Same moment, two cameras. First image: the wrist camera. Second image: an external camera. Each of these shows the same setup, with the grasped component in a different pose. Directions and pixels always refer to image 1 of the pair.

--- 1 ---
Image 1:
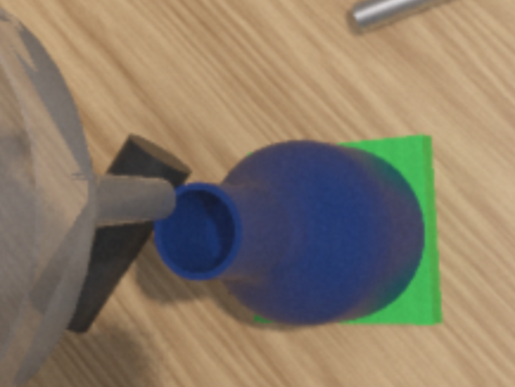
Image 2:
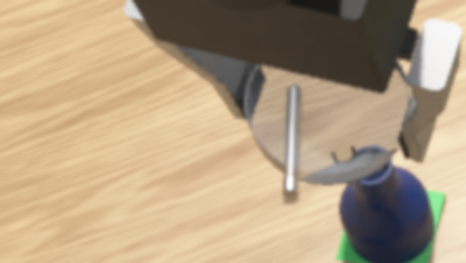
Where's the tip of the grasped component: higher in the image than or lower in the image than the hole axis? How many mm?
5.7 mm higher

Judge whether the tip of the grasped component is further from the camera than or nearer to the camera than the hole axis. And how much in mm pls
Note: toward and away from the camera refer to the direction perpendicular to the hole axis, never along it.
8.0 mm further

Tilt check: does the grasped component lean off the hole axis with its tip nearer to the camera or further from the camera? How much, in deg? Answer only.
1 degree nearer

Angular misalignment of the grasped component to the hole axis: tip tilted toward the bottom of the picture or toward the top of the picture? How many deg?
2 degrees up

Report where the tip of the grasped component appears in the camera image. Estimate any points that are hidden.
[158, 199]

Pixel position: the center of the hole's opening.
[196, 231]

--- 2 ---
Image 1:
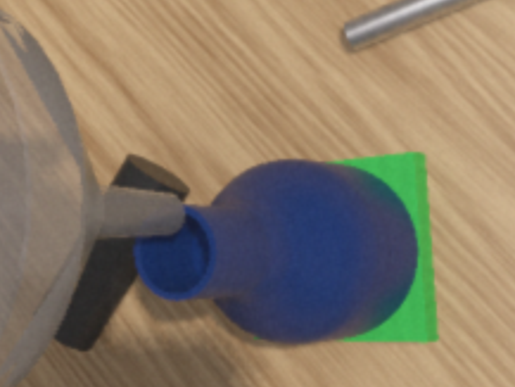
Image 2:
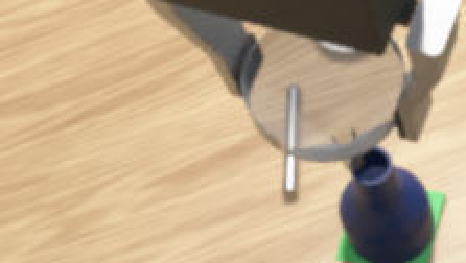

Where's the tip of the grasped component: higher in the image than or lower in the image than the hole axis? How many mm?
7.0 mm higher

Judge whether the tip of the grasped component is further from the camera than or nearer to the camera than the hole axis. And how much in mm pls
1.3 mm further

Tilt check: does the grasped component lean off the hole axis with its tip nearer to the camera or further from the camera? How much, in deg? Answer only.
0 degrees

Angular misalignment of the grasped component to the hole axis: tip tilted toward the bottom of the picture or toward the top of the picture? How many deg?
0 degrees

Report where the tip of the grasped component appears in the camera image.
[167, 214]

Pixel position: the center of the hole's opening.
[174, 252]
